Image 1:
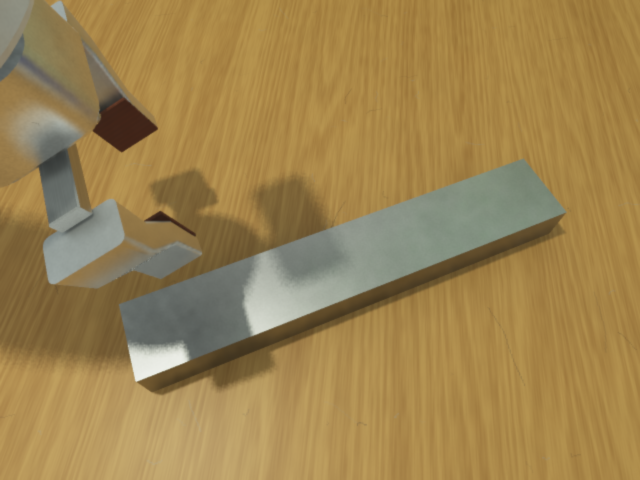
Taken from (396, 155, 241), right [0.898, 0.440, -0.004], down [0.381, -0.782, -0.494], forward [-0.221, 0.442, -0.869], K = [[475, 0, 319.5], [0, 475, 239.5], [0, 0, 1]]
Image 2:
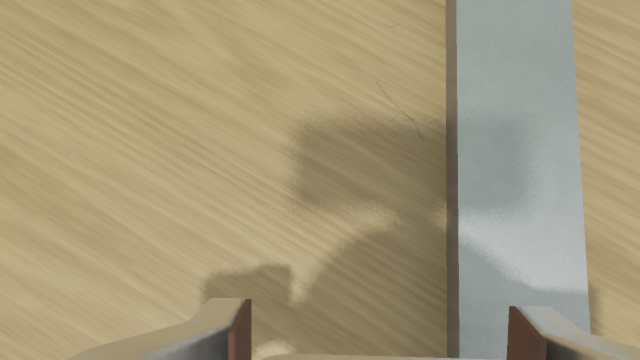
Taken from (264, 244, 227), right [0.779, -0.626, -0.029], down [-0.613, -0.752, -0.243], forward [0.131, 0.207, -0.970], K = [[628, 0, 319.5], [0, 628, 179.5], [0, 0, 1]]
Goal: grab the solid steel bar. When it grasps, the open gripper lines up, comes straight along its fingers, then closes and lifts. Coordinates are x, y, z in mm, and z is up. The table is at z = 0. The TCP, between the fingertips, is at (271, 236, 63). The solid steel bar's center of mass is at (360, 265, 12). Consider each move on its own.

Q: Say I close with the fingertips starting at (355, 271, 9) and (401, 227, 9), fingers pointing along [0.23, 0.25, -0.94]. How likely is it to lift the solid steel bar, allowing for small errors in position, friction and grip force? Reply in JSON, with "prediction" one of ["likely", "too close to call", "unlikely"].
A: {"prediction": "unlikely"}

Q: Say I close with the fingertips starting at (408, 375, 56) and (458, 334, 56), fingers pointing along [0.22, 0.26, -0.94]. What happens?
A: The fingers miss it, and close on air.

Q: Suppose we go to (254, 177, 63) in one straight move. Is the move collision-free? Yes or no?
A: Yes
